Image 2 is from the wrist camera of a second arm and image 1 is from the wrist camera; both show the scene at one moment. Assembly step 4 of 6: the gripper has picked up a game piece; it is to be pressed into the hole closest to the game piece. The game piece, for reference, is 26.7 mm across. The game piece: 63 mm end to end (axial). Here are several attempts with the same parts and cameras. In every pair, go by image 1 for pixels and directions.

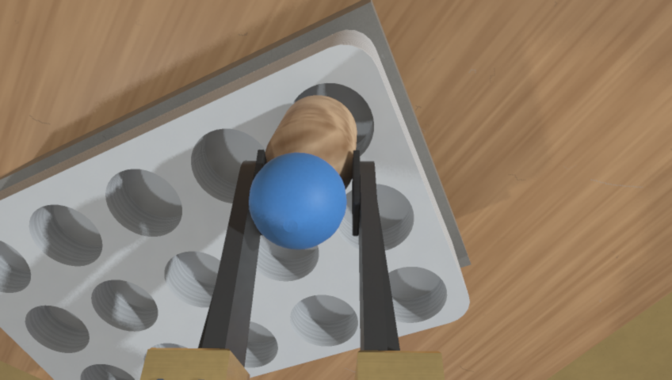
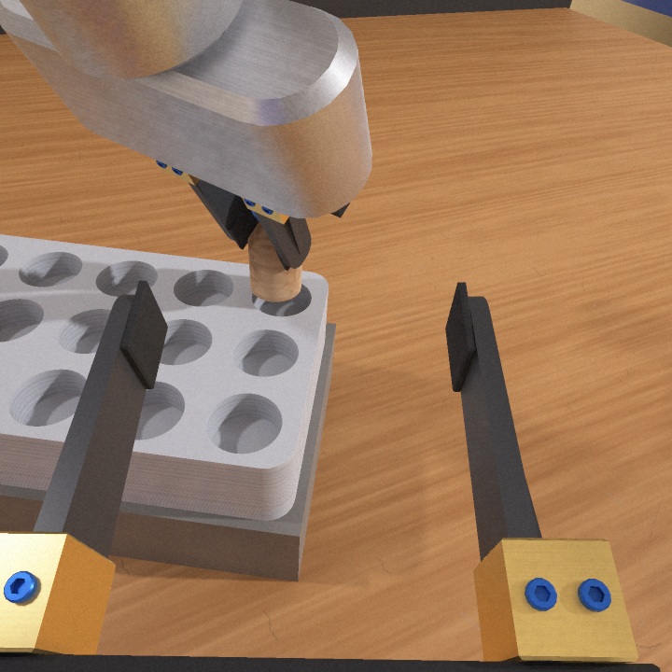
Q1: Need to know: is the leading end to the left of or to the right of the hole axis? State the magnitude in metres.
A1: 0.003 m left
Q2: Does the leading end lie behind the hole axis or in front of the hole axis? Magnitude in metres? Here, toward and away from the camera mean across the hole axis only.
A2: 0.001 m behind
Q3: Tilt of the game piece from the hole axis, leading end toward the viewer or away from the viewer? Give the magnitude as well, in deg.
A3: 0°

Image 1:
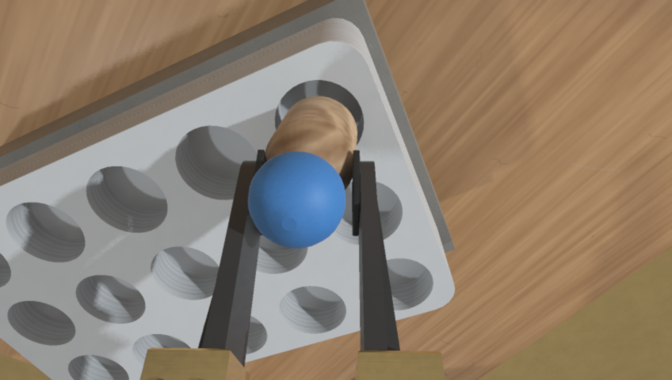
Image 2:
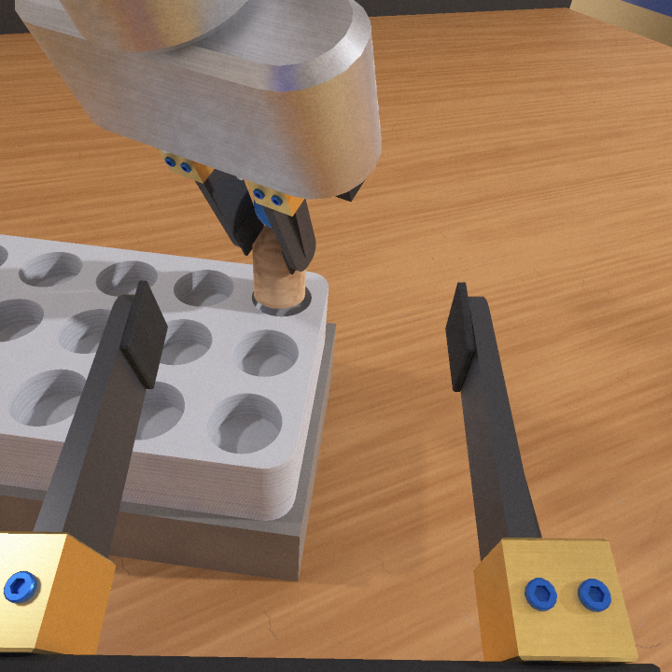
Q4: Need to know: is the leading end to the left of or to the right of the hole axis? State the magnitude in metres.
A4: 0.000 m
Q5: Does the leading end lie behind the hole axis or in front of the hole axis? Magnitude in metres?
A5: 0.002 m behind
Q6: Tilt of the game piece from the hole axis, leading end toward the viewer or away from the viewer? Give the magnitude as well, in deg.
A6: 5° away

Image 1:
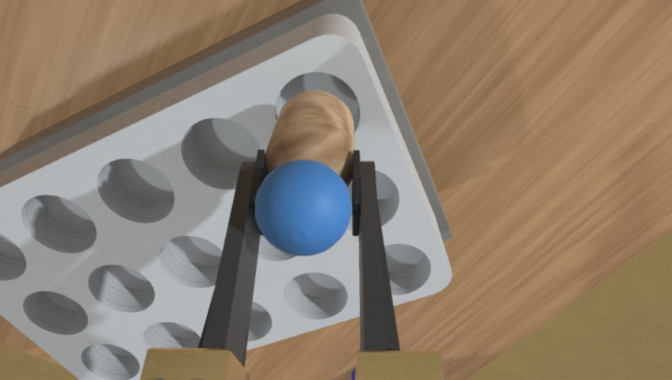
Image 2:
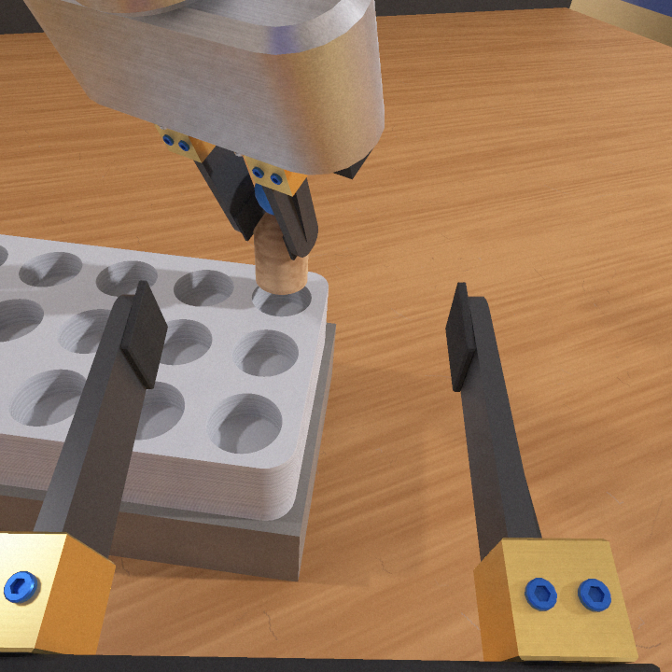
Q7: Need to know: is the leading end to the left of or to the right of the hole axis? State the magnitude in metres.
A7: 0.000 m
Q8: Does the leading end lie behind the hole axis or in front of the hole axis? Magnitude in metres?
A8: 0.000 m
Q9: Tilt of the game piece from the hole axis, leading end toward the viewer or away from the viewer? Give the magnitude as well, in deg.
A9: 0°

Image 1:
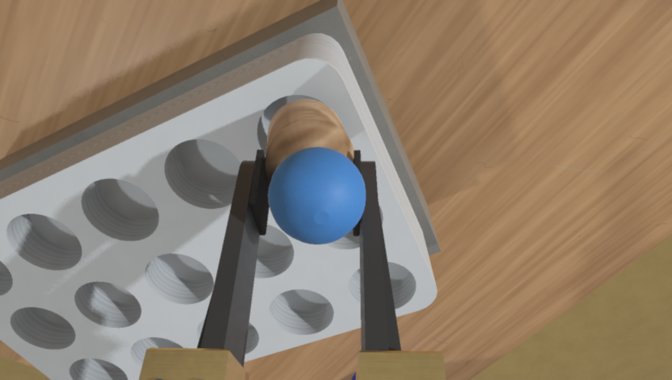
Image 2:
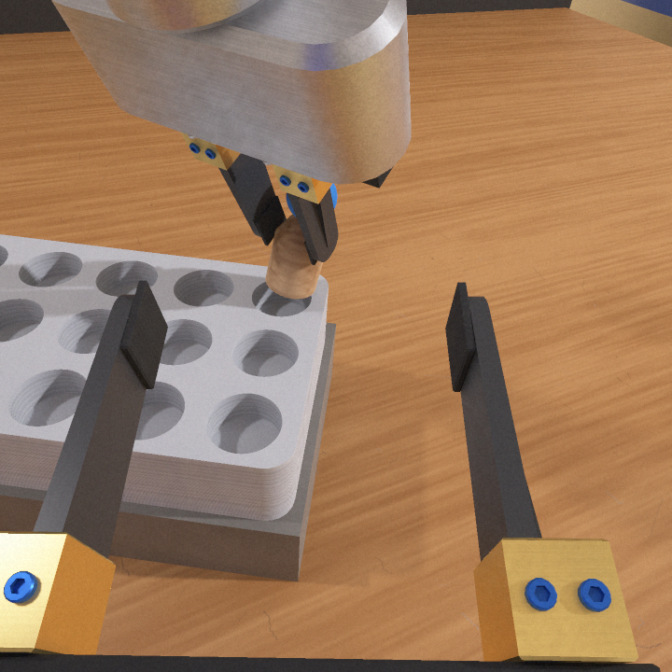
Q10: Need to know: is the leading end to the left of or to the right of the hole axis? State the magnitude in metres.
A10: 0.002 m right
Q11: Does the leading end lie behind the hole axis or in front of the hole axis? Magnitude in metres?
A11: 0.004 m in front
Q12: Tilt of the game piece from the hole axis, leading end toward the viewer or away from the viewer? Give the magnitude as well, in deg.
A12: 9° away
